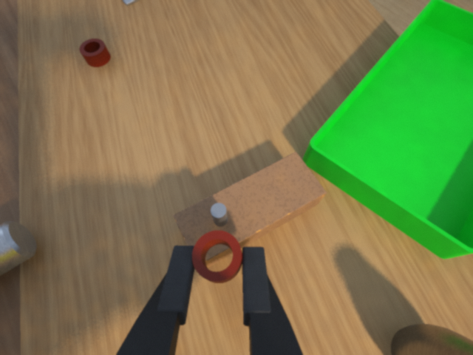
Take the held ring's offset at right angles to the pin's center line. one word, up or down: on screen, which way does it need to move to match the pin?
up

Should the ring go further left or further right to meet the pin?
left

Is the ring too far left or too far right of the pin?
right
